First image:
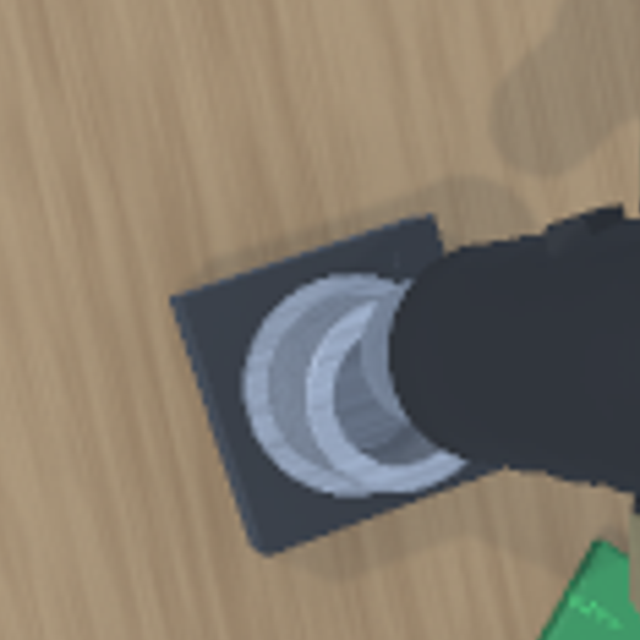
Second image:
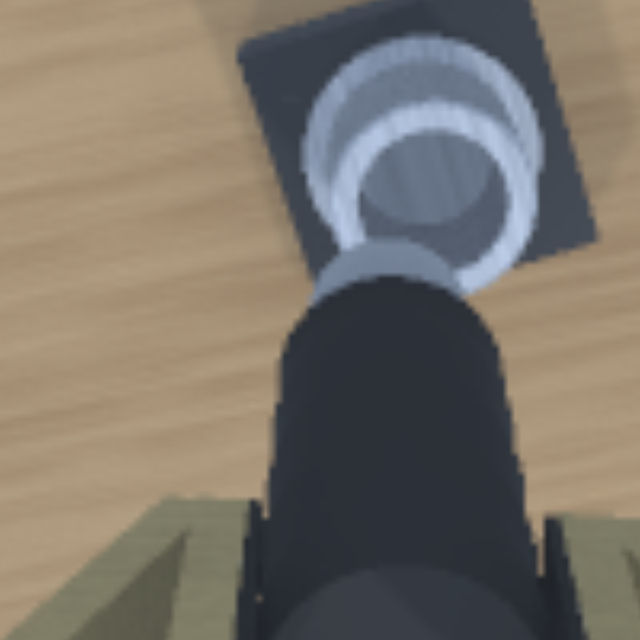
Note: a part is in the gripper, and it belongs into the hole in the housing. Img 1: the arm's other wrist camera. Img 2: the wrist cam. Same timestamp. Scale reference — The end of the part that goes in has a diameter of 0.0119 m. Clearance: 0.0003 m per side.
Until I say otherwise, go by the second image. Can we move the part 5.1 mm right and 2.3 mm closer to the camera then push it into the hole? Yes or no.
Yes. It's already straight, so go ahead.
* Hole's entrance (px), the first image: (402, 395)
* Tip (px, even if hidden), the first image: (431, 351)
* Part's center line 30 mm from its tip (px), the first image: (576, 355)
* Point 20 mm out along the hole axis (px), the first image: (477, 410)
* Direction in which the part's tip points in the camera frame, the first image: [-0.25, -0.02, 0.97]
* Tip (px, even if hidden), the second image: (387, 310)
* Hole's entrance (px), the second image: (433, 203)
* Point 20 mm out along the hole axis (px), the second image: (451, 278)
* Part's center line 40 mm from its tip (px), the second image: (397, 546)
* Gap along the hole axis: 18.1 mm
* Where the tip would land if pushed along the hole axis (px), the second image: (378, 240)
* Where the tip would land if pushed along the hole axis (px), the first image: (367, 343)
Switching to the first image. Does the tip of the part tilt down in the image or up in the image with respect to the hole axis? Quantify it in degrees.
Down, 1°
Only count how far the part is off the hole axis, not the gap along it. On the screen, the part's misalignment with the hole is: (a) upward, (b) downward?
(a) upward
